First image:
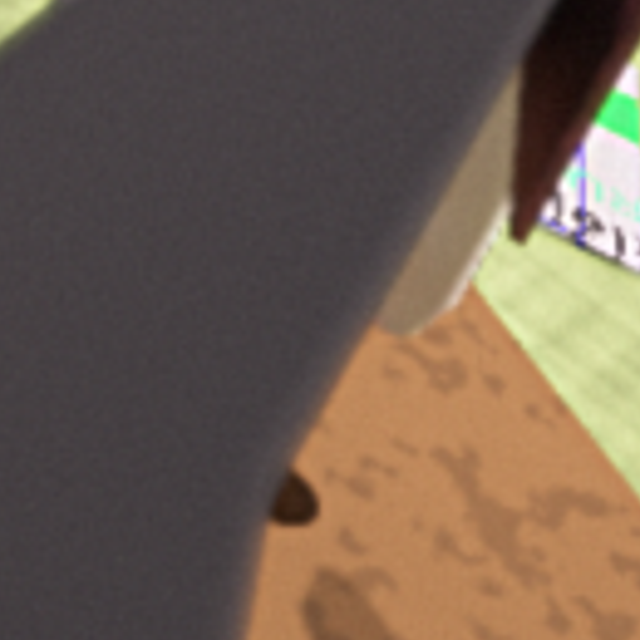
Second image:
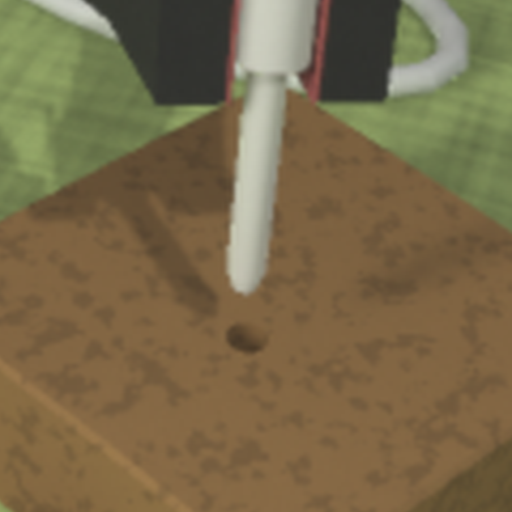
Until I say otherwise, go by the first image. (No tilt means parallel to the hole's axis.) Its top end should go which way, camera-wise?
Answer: Away from the camera.
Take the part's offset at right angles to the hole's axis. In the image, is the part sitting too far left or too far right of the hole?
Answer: Right
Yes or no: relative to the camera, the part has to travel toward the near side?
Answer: Yes
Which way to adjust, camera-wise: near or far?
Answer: Near.
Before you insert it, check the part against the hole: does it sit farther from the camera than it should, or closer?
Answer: Farther
